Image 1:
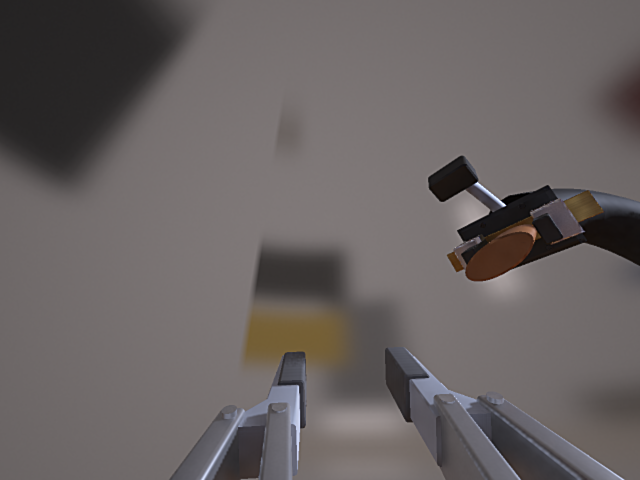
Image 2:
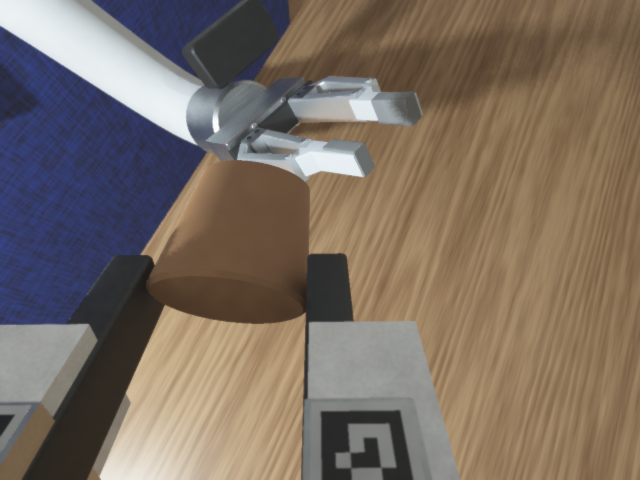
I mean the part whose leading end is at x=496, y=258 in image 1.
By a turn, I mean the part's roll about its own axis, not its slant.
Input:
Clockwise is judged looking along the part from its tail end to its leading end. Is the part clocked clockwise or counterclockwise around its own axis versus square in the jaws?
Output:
clockwise
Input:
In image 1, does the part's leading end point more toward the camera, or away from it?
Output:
toward
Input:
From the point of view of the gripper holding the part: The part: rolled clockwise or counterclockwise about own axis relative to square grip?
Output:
clockwise
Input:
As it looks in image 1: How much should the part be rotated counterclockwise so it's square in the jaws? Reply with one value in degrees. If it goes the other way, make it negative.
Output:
-12
